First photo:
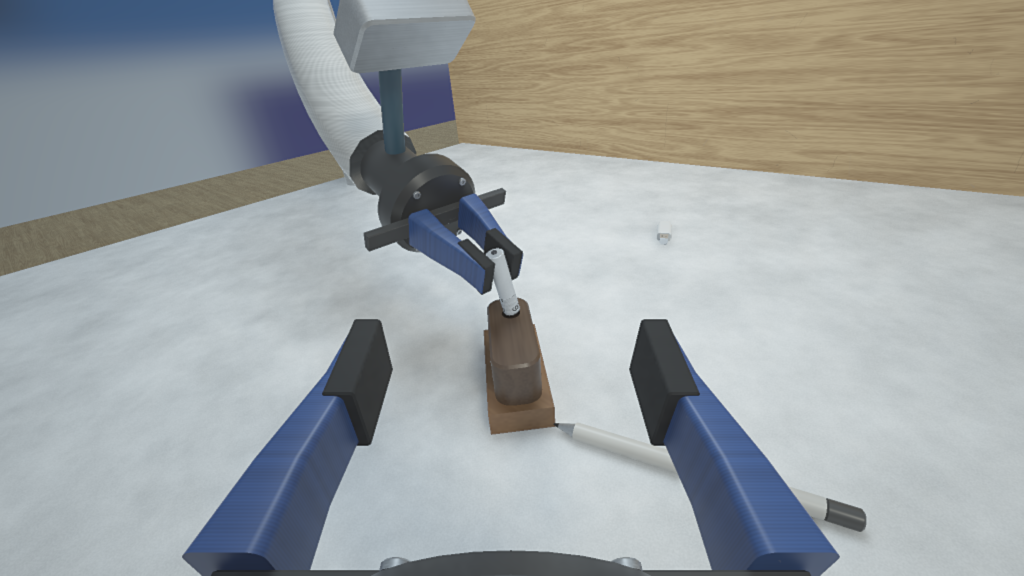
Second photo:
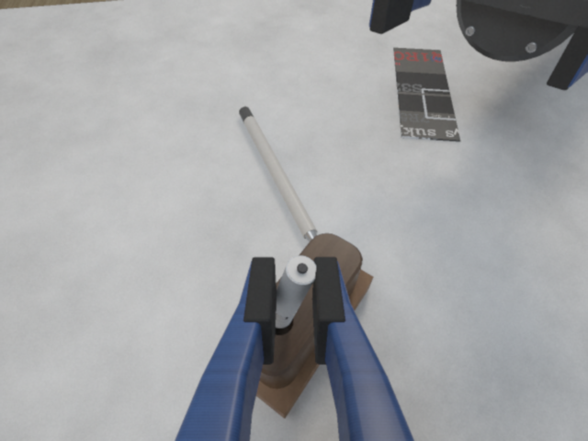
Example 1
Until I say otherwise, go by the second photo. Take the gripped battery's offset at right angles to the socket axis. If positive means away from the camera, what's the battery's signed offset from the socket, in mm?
+1.3 mm

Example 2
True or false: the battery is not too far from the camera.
False

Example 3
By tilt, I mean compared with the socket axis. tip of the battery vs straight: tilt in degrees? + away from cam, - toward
+2°

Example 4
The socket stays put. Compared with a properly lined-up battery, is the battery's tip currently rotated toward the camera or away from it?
The tip is rotated 2° away from the camera.

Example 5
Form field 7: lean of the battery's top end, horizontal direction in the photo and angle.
Right, 11°
